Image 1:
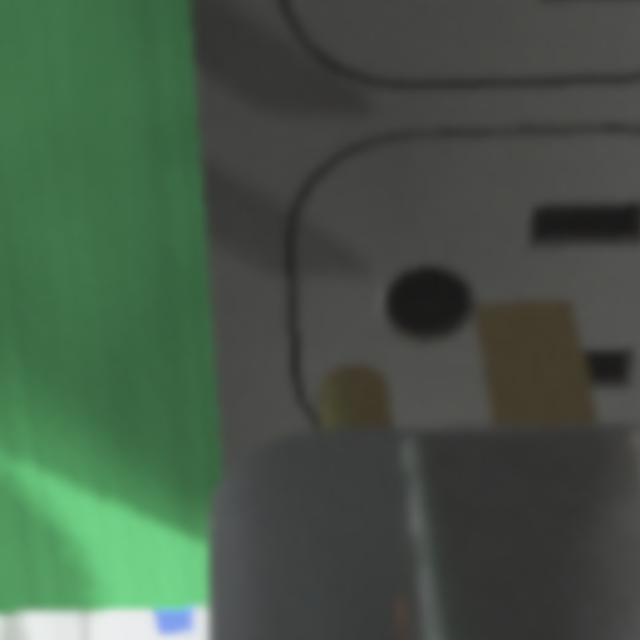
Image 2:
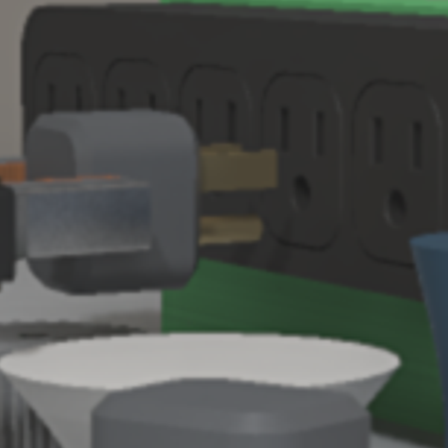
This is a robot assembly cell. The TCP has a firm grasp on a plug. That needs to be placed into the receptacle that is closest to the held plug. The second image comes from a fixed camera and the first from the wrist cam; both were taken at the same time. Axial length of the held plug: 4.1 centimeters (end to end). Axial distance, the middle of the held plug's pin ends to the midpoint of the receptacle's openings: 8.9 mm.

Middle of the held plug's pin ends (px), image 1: (441, 385)
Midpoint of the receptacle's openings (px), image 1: (509, 301)
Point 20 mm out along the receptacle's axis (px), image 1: (541, 489)
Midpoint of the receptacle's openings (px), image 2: (300, 161)
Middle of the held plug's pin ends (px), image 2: (258, 194)
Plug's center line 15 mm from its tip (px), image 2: (183, 198)
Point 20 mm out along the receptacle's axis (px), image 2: (202, 166)
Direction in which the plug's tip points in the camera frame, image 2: [0.88, -0.08, 0.46]
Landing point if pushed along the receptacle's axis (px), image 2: (301, 192)
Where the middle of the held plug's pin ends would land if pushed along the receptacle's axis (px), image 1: (431, 306)

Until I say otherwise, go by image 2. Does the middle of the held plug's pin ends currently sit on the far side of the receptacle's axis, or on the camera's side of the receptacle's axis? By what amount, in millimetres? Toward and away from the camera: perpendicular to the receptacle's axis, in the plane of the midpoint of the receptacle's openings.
0.3 mm to the far side
